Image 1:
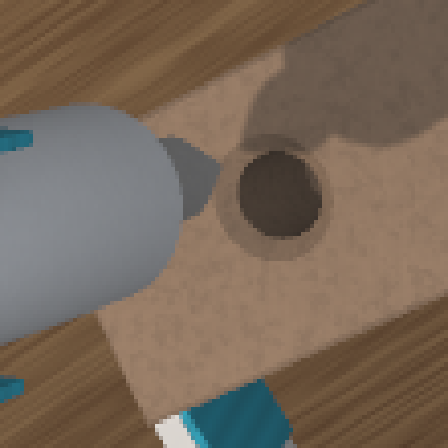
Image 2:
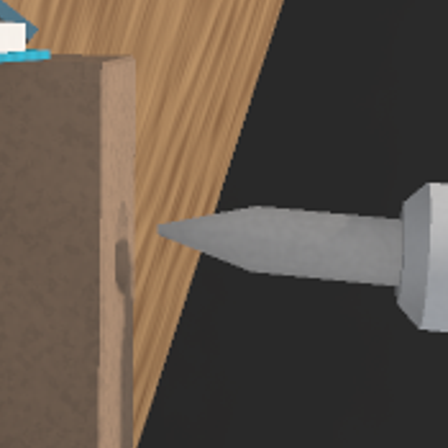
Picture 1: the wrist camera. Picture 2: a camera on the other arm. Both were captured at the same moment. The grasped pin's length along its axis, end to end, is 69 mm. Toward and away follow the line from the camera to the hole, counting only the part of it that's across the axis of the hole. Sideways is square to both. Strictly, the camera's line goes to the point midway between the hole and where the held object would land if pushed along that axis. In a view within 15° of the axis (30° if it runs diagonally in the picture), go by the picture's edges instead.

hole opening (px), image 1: (272,197)
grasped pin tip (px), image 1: (216,167)
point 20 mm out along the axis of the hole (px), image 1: (160,244)
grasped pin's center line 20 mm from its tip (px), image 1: (110,197)
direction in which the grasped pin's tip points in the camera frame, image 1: [0.46, -0.01, 0.89]
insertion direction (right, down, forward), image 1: [0.50, -0.05, 0.86]
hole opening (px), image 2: (122,252)
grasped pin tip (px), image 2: (157,229)
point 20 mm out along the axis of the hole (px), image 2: (349,261)
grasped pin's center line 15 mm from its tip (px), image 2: (323,245)
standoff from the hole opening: 3 mm
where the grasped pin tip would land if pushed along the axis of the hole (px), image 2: (127,228)
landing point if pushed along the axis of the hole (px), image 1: (230,161)
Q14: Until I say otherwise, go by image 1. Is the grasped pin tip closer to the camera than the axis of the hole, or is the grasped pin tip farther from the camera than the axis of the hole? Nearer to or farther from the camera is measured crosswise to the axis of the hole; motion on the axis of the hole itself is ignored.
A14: farther
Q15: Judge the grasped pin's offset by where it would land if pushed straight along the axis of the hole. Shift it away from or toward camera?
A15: Toward
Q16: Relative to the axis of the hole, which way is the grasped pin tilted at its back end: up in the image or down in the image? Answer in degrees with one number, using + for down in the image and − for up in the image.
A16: -1
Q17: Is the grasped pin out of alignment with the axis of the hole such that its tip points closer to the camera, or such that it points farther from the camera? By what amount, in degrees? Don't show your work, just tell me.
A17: 3° farther
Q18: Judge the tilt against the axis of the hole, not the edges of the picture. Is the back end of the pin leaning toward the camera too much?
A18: Yes
